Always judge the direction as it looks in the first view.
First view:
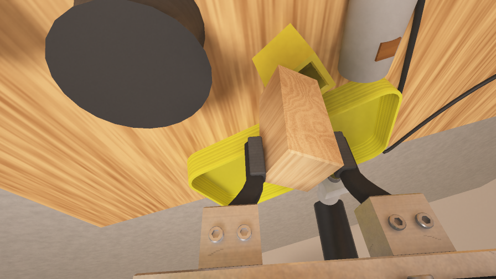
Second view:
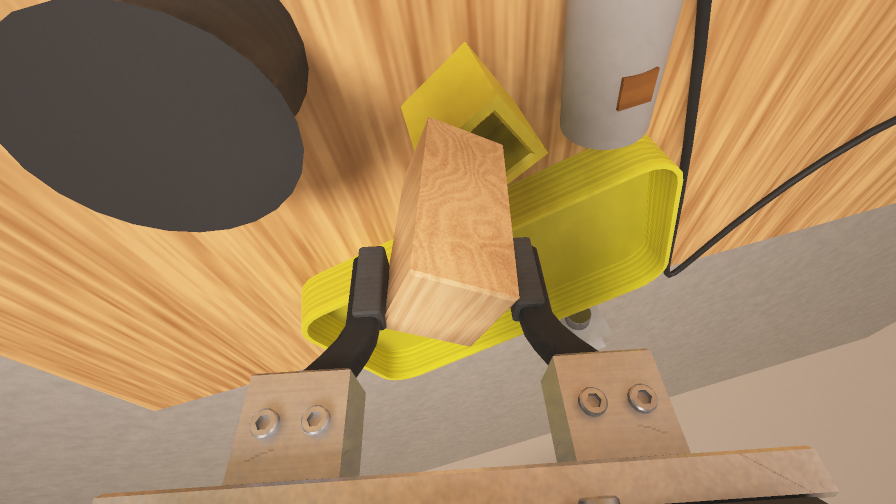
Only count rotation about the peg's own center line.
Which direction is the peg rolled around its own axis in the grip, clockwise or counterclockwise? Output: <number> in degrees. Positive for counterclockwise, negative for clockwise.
-24
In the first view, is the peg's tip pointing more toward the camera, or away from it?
away
